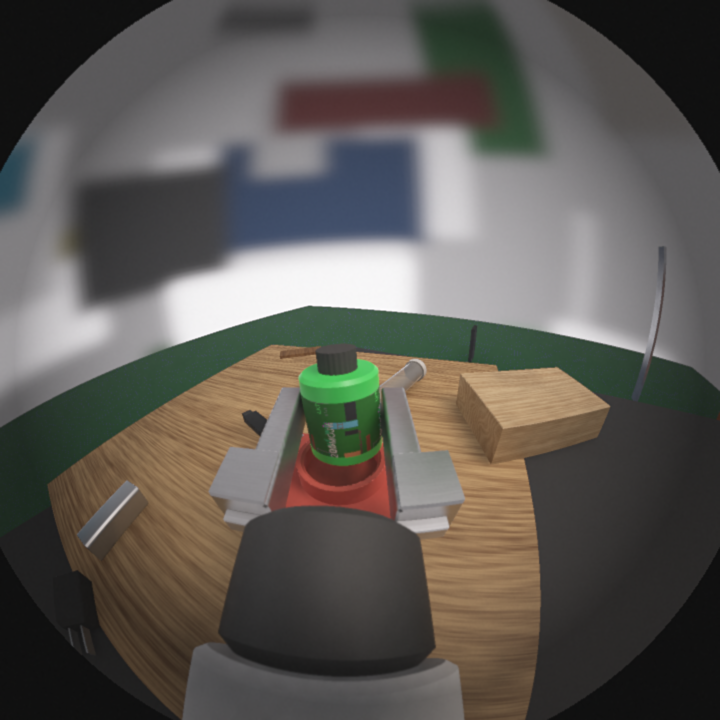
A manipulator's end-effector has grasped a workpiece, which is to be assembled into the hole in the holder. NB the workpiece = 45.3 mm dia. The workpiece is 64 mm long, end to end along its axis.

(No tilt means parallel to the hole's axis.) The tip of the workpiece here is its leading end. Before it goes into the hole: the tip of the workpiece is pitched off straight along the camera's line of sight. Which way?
Toward the lens

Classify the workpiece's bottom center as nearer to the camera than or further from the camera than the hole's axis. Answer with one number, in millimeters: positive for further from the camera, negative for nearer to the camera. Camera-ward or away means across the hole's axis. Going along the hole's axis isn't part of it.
-1.9

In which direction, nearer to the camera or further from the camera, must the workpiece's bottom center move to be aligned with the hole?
Further

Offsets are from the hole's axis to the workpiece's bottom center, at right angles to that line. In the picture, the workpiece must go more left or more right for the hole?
More left

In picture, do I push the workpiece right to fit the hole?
No

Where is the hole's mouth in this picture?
(340, 456)

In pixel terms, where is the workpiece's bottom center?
(346, 445)

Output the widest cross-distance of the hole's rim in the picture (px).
75

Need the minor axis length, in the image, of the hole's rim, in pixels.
50

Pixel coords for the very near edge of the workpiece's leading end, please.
(349, 465)

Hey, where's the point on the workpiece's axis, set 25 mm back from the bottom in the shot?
(342, 411)

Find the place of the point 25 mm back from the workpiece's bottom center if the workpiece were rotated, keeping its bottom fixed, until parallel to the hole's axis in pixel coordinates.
(344, 413)

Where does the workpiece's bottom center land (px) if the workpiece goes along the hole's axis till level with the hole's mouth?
(348, 457)
